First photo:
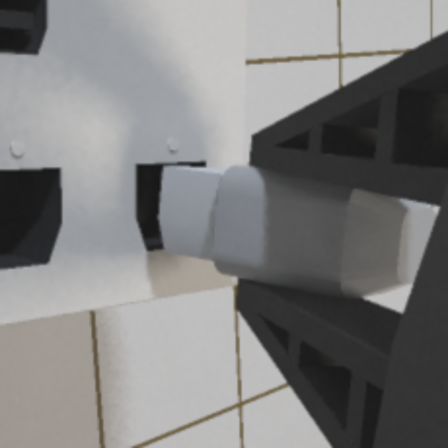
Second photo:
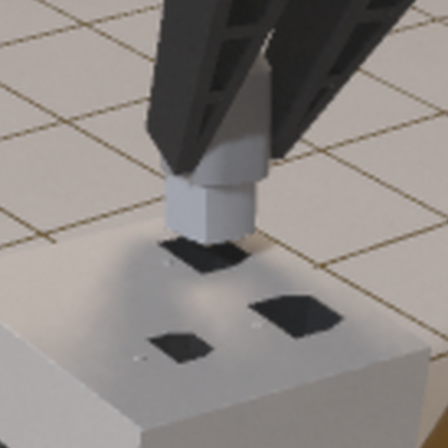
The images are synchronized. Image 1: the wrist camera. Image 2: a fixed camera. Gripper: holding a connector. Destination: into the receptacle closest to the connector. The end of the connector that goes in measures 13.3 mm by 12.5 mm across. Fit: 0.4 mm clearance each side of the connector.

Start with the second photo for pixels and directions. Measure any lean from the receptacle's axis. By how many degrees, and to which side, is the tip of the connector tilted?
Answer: 5° to the right

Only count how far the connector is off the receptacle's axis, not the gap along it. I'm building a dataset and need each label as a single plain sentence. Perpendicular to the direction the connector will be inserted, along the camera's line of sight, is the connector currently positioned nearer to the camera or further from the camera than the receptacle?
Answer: It is positioned nearer to the camera.

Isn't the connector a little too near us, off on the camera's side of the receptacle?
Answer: Yes

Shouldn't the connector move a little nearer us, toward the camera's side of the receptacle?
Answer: No

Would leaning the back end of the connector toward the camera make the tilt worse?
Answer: No
